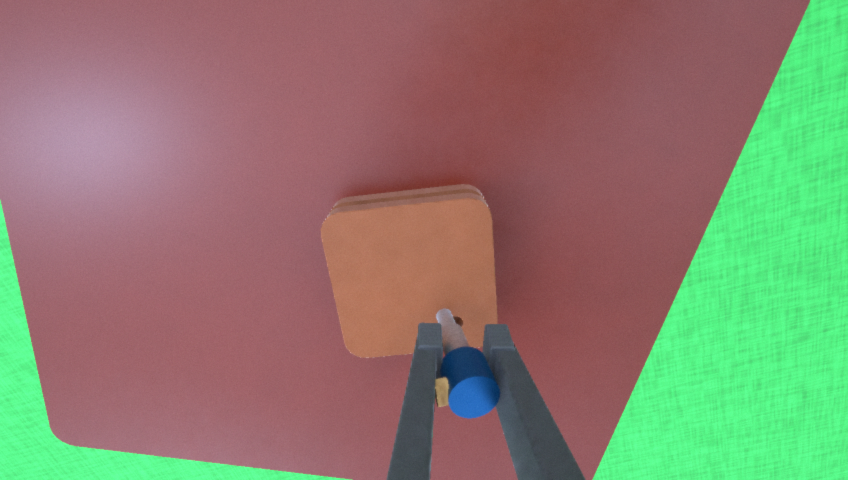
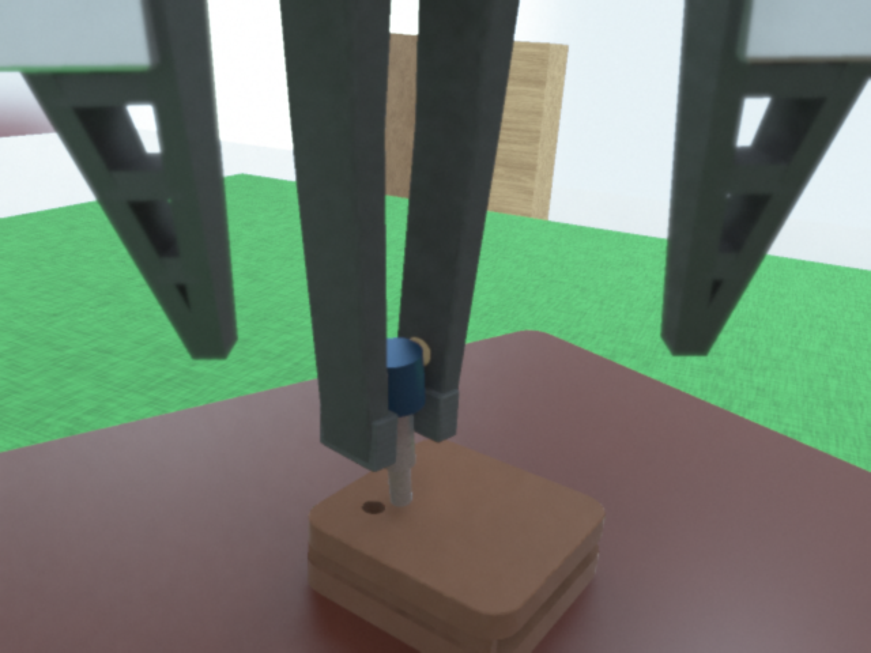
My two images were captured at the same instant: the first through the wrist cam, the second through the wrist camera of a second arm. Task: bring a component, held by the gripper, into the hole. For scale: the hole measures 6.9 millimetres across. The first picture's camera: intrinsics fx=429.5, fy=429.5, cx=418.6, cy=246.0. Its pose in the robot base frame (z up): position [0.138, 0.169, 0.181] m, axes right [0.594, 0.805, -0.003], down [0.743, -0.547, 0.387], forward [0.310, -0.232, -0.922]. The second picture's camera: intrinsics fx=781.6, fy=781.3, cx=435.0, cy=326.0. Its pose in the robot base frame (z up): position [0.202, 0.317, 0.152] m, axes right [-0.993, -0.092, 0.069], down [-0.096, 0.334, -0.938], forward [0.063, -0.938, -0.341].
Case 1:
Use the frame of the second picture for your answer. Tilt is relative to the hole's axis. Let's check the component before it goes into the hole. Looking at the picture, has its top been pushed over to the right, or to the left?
Left

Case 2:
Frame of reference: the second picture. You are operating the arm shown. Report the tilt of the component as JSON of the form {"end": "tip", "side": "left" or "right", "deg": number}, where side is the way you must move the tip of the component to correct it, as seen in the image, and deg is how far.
{"end": "tip", "side": "left", "deg": 6}

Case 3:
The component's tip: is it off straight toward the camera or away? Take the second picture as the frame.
Away, by 6°.

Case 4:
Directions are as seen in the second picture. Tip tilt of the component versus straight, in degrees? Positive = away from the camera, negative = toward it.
+6°

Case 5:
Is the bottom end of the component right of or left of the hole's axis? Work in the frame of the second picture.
Right

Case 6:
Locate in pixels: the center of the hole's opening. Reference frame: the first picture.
(455, 323)

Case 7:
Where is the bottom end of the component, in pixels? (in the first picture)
(443, 315)

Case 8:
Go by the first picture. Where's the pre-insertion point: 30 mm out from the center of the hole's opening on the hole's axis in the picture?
(461, 368)

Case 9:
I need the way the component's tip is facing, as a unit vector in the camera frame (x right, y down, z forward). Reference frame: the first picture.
[-0.15, -0.39, 0.91]

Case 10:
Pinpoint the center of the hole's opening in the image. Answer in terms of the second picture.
(373, 507)

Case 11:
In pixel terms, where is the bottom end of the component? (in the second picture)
(401, 499)

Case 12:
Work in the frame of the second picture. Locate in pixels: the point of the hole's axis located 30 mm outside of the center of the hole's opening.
(378, 416)

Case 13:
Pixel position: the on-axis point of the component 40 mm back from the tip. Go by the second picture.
(393, 382)

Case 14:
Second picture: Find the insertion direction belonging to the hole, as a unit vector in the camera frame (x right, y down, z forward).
[-0.07, 0.94, 0.34]

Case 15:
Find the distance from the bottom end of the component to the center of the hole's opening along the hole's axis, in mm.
3.2 mm

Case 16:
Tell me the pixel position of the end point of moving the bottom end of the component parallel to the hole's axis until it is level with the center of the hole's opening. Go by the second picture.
(400, 509)

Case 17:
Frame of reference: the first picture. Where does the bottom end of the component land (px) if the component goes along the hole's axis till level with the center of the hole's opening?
(443, 311)

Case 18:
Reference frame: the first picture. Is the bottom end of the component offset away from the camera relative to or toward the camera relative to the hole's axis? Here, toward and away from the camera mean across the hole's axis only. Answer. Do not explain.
Toward

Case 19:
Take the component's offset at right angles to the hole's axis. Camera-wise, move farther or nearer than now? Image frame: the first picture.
Farther

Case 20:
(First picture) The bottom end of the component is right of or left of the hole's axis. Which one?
Left

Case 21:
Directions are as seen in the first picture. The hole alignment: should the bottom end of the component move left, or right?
Right
